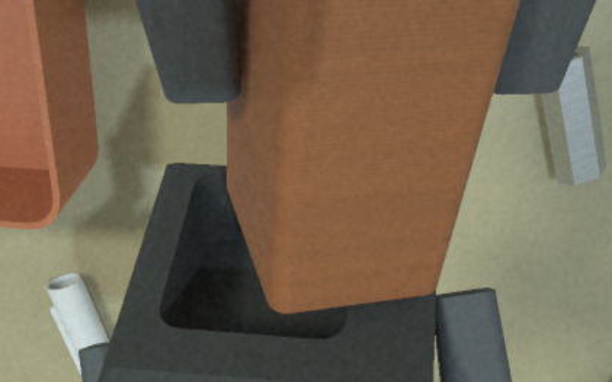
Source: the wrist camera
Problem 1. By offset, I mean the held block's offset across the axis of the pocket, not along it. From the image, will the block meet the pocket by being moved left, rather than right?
Yes

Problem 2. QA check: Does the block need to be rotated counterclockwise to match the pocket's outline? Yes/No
No

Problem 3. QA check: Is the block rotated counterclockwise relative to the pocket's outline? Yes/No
Yes

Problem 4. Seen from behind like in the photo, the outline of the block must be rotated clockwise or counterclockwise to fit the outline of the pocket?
clockwise

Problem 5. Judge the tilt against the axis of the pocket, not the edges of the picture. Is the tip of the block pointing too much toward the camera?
Yes

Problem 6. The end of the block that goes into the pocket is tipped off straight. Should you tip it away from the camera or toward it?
away

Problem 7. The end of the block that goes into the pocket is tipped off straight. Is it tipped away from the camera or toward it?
toward

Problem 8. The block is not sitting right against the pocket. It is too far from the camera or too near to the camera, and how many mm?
Too near to the camera, by 0.9 mm.

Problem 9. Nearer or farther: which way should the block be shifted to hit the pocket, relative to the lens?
Farther

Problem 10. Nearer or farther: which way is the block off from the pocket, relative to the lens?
Nearer

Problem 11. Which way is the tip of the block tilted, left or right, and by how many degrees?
Left, 5 degrees

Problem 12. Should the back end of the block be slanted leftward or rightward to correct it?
It should be slanted leftward.

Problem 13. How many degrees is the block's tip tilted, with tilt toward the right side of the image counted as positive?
-5°

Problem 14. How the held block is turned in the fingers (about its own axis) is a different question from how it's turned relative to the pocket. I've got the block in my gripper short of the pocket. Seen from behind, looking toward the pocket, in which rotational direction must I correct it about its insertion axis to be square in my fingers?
Clockwise
